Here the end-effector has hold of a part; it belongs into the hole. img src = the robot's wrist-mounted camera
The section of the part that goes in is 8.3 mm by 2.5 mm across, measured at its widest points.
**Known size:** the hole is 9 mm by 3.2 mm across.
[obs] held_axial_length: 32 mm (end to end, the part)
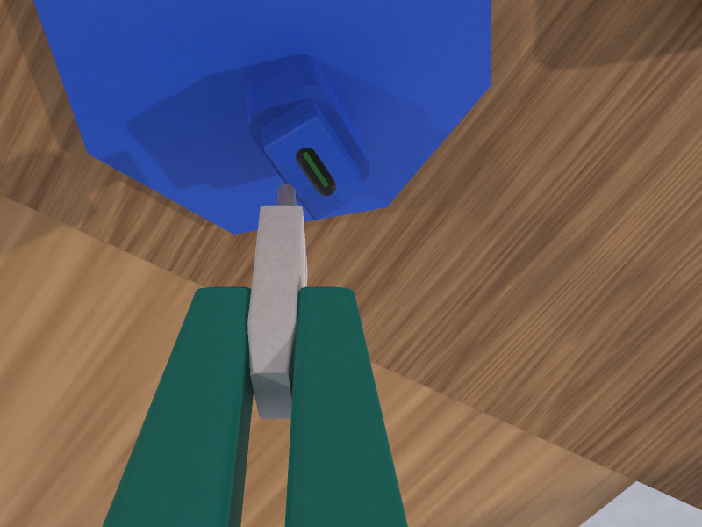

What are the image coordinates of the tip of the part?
(288, 202)
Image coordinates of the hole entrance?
(316, 172)
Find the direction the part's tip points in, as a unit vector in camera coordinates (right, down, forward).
[0.00, -0.77, 0.63]
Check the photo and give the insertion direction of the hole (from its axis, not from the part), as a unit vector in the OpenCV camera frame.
[-0.14, -0.54, 0.83]
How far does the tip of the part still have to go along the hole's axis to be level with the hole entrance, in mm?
2.3 mm
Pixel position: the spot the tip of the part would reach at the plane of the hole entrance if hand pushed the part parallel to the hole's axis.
(287, 195)
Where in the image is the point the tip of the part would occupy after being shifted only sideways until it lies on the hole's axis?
(317, 179)
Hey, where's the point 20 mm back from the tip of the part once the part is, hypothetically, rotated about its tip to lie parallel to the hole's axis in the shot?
(298, 278)
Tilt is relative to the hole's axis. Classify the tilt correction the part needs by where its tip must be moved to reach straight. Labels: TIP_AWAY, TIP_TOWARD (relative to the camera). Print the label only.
TIP_AWAY
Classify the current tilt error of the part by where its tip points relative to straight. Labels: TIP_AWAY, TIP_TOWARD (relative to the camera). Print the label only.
TIP_TOWARD
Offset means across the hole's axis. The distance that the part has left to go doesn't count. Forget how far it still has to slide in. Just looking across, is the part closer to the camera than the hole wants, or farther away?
farther away
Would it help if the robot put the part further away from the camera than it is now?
No
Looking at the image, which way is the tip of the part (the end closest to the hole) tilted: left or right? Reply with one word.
right
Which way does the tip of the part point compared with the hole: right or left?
Right
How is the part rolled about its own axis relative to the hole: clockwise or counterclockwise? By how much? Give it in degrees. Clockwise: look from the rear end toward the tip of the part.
28° clockwise
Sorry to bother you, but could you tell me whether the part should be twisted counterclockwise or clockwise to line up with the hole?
Counterclockwise
